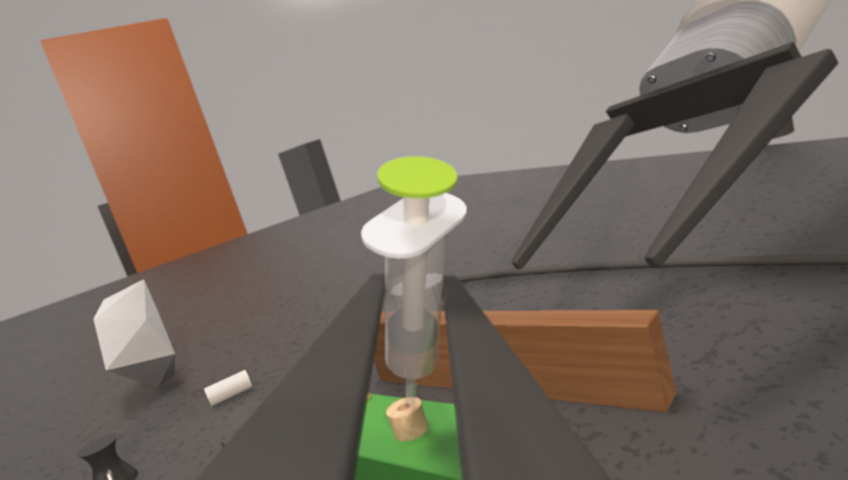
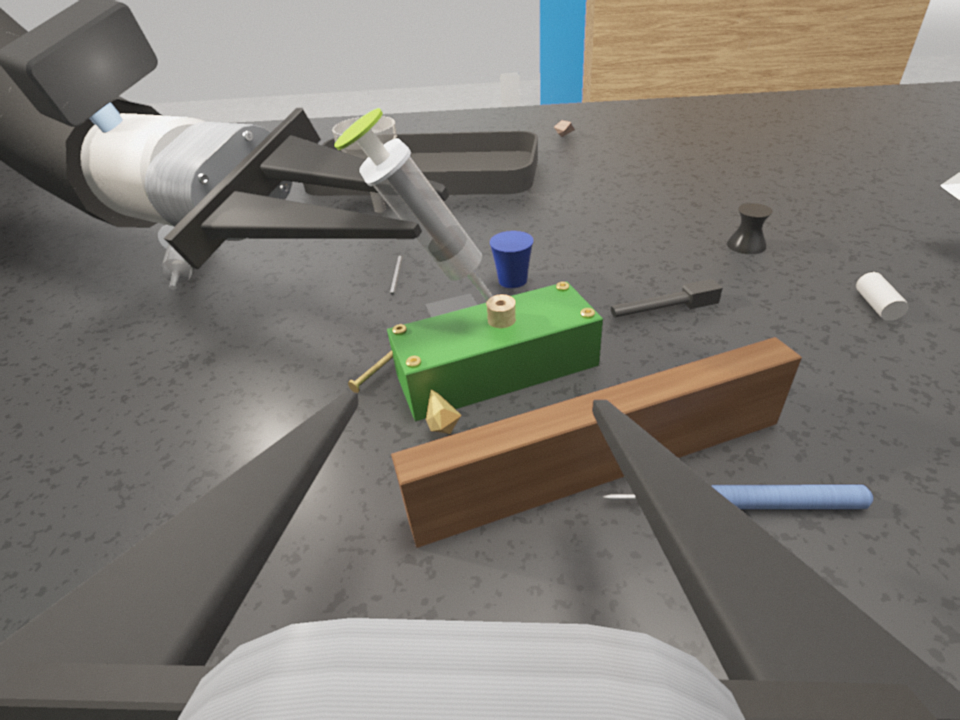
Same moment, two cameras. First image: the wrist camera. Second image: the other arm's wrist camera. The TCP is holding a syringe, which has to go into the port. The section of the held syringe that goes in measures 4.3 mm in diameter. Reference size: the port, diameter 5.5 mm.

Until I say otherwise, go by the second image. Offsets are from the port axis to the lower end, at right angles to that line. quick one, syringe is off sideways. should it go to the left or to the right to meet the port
to the right
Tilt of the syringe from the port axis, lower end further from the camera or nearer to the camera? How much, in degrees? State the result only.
Further, 3 degrees
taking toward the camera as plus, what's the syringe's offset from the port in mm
+2 mm
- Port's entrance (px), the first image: [403, 407]
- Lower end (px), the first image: [410, 401]
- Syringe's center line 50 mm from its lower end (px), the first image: [413, 299]
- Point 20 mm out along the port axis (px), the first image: [387, 360]
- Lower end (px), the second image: [491, 300]
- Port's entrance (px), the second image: [500, 302]
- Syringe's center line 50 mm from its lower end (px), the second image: [429, 220]
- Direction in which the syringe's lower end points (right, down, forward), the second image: [0.54, 0.62, 0.57]
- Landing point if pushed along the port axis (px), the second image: [491, 305]
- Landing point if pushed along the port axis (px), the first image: [412, 408]
